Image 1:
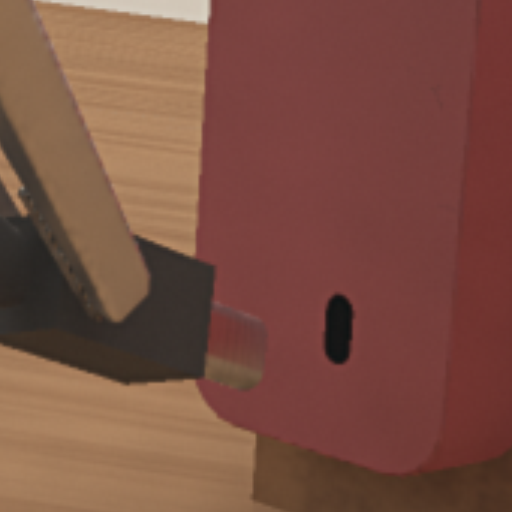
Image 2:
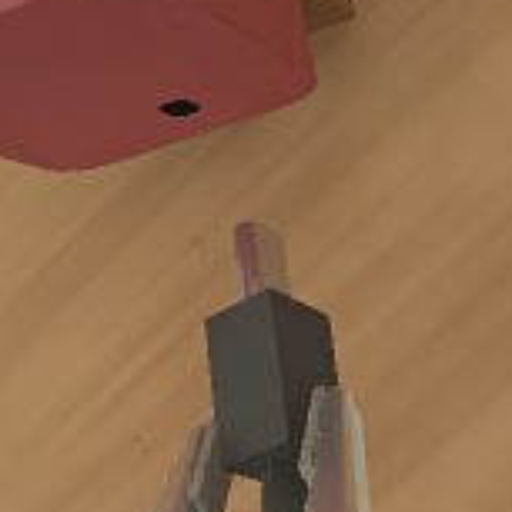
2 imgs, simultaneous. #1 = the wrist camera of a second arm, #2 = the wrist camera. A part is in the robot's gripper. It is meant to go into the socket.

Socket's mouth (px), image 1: [338, 329]
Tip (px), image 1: [251, 354]
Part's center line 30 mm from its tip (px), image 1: [32, 276]
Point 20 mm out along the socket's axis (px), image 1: [199, 346]
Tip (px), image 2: [257, 233]
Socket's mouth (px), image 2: [179, 108]
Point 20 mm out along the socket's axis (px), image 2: [213, 256]
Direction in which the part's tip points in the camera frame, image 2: [-0.15, -0.93, 0.34]
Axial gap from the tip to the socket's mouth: 19 mm
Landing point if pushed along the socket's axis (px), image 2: [224, 92]
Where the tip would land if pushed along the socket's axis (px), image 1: [381, 338]

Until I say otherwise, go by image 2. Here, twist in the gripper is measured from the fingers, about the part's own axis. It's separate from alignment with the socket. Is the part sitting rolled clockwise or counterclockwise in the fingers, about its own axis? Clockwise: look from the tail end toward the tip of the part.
Counterclockwise

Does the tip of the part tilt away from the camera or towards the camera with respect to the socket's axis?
Away

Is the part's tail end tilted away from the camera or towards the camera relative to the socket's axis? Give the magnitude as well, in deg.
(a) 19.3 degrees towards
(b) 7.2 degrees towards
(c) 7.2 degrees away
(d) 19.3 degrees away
a

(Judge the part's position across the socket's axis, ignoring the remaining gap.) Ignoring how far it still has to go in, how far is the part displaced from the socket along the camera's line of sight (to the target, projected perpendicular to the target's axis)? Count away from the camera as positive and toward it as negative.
-3 mm

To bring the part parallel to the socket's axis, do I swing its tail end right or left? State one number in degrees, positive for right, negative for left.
5.9

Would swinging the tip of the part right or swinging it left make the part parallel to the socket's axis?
Left

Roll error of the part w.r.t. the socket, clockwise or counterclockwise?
Counterclockwise

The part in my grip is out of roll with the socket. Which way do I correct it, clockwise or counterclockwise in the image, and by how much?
Clockwise, by 16.5°.
